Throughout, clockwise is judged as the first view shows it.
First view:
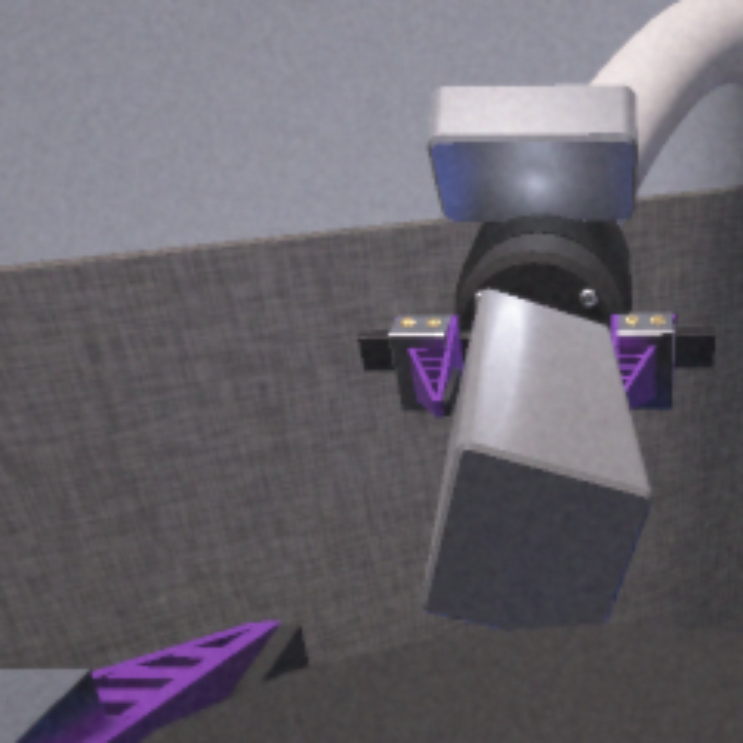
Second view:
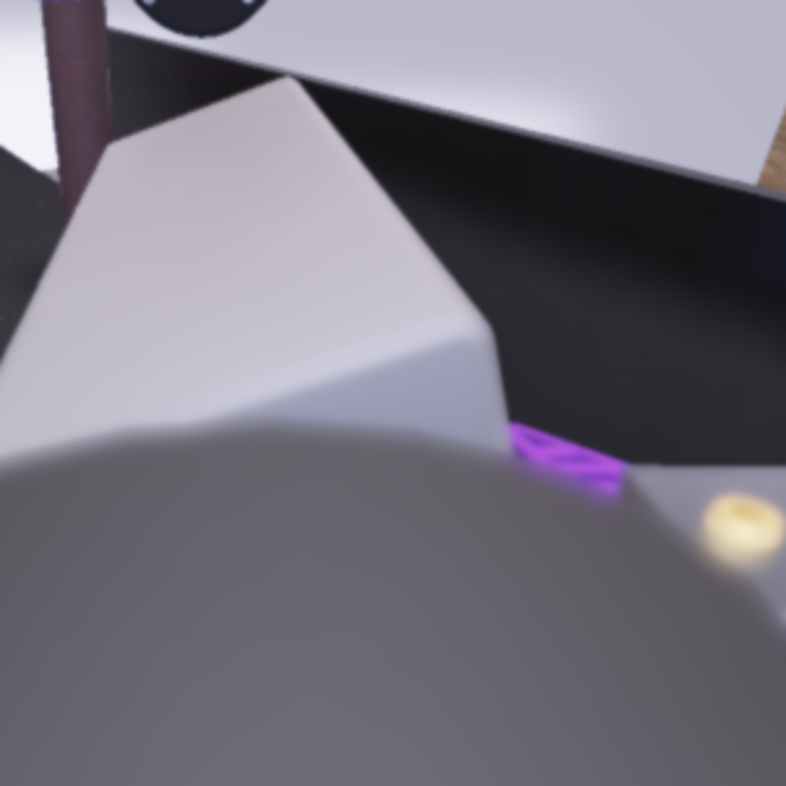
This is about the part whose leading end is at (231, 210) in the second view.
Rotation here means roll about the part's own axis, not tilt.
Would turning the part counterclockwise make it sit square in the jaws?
Yes
